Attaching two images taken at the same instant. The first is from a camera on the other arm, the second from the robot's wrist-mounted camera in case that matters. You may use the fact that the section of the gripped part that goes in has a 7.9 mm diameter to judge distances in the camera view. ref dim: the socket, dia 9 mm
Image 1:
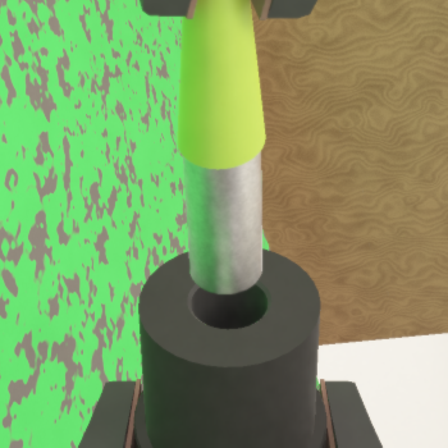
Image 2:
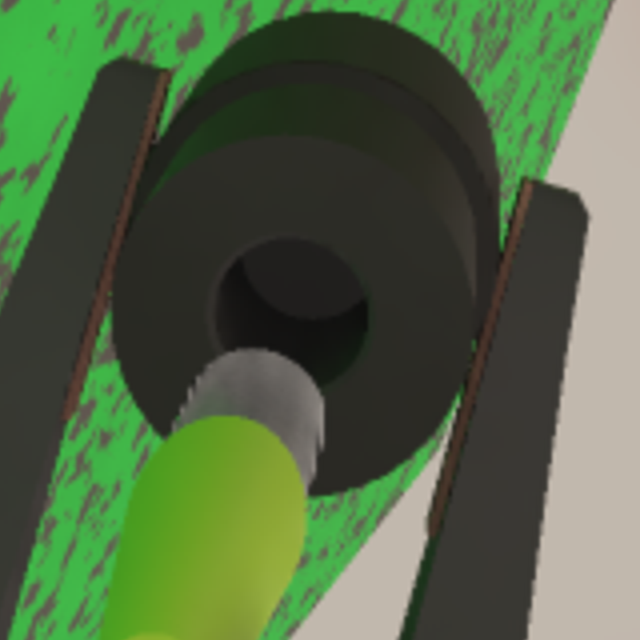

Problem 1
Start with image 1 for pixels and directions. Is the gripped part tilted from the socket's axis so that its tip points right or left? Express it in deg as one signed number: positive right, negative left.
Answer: 1
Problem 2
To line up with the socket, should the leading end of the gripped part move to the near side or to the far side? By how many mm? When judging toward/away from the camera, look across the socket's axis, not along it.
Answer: Far side, 4.0 mm
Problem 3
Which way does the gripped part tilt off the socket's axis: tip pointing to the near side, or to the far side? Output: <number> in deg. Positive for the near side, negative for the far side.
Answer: -2
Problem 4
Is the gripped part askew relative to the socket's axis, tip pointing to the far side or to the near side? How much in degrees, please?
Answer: Far side, 2°
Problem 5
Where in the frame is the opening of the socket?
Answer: (229, 299)
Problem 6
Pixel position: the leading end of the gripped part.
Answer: (226, 270)
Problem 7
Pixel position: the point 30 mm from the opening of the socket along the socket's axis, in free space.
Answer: (227, 65)
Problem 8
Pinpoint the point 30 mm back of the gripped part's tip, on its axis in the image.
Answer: (217, 17)
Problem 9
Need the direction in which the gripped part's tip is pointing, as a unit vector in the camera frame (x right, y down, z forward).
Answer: [0.03, 0.90, 0.44]
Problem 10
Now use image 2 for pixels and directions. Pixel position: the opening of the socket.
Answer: (290, 316)
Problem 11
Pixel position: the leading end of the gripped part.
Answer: (255, 417)
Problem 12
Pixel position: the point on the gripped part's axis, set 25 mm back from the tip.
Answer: (190, 591)
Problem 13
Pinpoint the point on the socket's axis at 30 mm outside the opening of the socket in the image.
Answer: (240, 481)
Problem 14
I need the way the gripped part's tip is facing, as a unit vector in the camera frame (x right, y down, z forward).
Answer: [0.16, -0.04, 0.99]
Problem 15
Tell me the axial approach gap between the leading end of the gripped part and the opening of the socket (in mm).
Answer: 7.3 mm
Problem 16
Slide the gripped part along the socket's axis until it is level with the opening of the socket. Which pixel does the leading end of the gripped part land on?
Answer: (267, 380)
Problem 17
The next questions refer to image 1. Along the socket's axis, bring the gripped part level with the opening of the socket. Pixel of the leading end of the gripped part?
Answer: (226, 323)
